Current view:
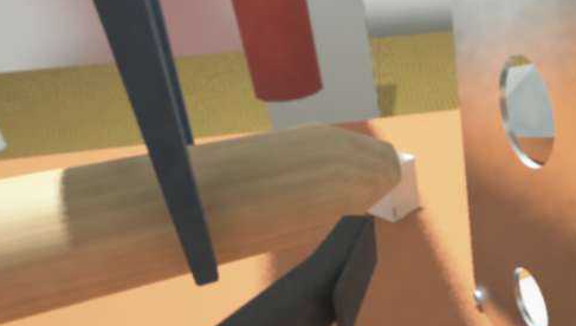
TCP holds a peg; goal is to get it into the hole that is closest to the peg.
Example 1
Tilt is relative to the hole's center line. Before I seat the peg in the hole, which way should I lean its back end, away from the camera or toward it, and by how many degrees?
Away from the camera, by 3 degrees.

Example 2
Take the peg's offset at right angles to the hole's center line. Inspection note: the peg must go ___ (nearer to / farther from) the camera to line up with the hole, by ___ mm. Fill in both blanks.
Nearer to, 2.9 mm

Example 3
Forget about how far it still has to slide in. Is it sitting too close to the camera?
No

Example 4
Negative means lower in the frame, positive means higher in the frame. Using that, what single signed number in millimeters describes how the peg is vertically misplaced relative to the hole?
-5.6 mm

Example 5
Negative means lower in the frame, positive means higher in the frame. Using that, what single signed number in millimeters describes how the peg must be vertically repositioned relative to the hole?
+5.6 mm
